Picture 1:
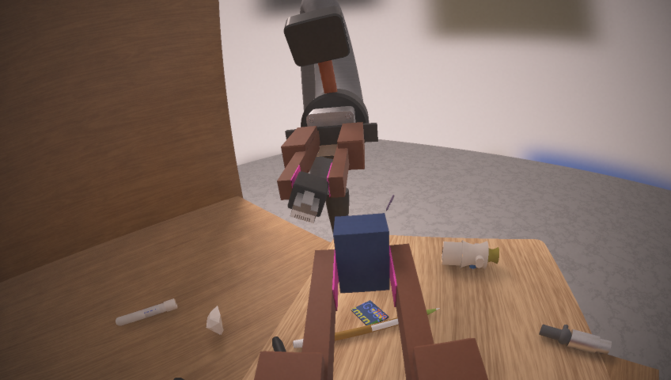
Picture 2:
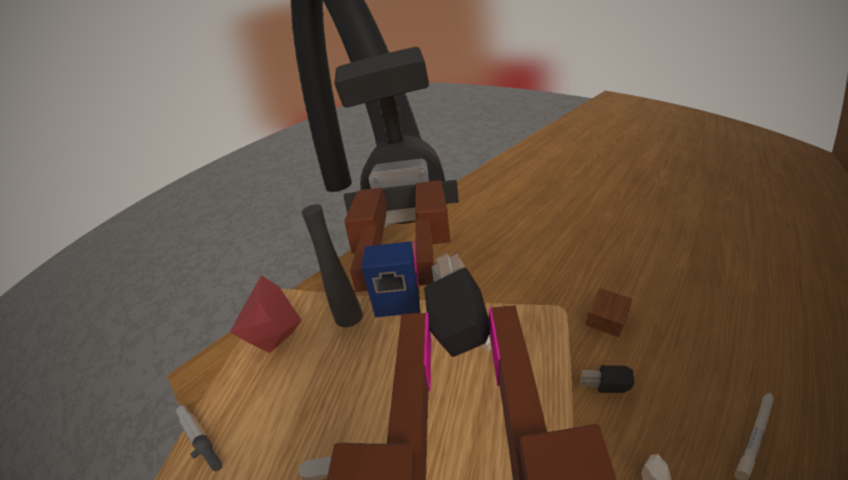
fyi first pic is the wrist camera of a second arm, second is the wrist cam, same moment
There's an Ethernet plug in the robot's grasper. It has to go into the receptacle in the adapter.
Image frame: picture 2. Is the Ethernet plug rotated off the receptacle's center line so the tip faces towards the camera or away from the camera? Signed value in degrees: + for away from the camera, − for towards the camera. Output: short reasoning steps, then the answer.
If it were straight, the Ethernet plug would be seen about 36° from end-on
It's seen about 37° from end-on
Its tail end leans 37 - 36 = 1° away from the camera, so its tip points towards the camera
Answer: -1
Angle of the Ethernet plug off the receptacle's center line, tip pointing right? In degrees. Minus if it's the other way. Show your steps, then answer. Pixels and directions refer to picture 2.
Tip at (447, 265)
30 mm back along its center line: (458, 316)
If it were straight, that would be at (455, 316)
The difference has a component of 2.5 px right
At about 2.88 px/mm, that's 2.5 / 2.88 = 0.9 mm
Its tail end leans asin(0.9 / 30) = 2° that way, so its tip points left
Answer: -2
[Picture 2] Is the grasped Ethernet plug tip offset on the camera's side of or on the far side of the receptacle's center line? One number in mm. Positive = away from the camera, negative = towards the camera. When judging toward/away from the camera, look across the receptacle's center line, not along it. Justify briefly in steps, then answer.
Picture 2: tip at (447, 265), receptacle at (389, 284)
Picture 1: tip at (303, 214), receptacle at (362, 234)
Let g be the gap along the axis, d the offset away from picture 2's camera, and s the offset to the right in picture 2
s ≈ 25.0 mm
In picture 2 it looks -9.2 mm out along the axis: 0.63 g + 0.77 d - 0.1 s = -9.2
In picture 1 it looks 11.2 mm out along the axis: 0.51 g - 0.86 d - 0.08 s = 11.2
Solving: g = 4.7 mm, d = -12.6 mm
Answer: -12.6
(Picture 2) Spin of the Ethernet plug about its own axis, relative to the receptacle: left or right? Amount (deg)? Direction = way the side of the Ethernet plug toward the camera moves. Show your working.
Across its tip, its midline runs from (435, 271) to (460, 258)
Matched to the receptacle, that would run from (433, 267) to (461, 263)
So it's rolled about 24° left
Answer: left, 24°
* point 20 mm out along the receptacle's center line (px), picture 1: (360, 214)
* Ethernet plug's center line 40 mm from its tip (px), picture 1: (311, 184)
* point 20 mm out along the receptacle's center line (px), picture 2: (387, 315)
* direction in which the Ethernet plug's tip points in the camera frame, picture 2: [-0.06, -0.53, 0.84]
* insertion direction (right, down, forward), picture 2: [-0.04, -0.53, 0.85]
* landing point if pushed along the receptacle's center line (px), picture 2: (446, 258)
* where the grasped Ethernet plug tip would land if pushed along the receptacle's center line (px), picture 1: (302, 218)
